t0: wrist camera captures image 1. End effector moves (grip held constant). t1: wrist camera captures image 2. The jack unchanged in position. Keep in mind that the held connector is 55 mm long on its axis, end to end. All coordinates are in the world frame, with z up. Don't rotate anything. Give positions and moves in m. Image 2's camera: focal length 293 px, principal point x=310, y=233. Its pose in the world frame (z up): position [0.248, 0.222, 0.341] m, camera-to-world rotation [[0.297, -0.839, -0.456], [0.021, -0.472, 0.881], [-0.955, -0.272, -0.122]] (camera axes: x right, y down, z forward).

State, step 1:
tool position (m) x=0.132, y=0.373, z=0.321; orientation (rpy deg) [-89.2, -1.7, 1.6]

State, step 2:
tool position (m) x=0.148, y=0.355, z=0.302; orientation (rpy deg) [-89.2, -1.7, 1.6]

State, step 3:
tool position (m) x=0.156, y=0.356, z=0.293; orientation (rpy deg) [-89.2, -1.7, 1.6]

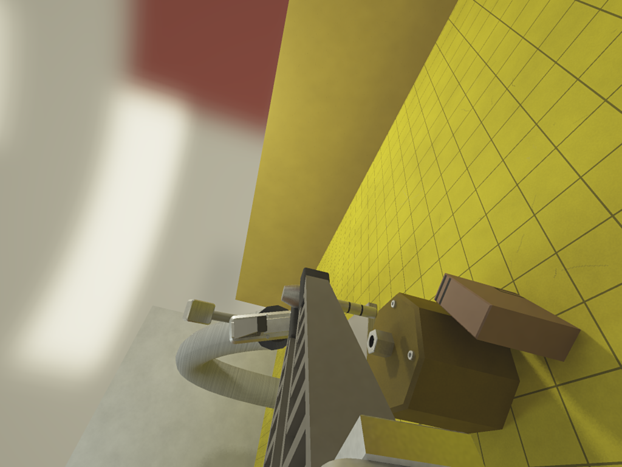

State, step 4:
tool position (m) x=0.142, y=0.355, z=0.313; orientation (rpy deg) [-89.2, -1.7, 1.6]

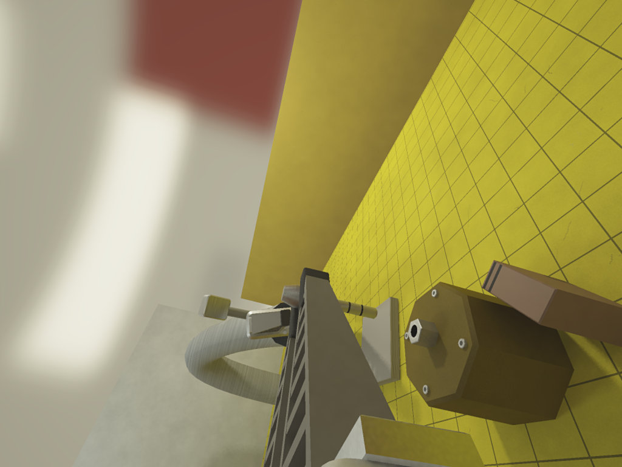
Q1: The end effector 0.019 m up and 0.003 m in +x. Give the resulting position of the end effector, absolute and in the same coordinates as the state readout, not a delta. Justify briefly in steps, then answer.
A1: Now at x=0.142, y=0.355, z=0.313
Move by x=0.003, y=0.000, z=0.019
x: 0.142 + 0.003 = 0.145
y: 0.355 + 0.000 = 0.355
z: 0.313 + 0.019 = 0.332
=> x=0.145, y=0.355, z=0.332

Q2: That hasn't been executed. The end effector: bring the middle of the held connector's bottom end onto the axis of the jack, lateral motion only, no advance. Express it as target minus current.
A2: x=0.000, y=-0.007, z=0.000

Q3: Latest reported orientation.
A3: [-89.2, -1.7, 1.6]
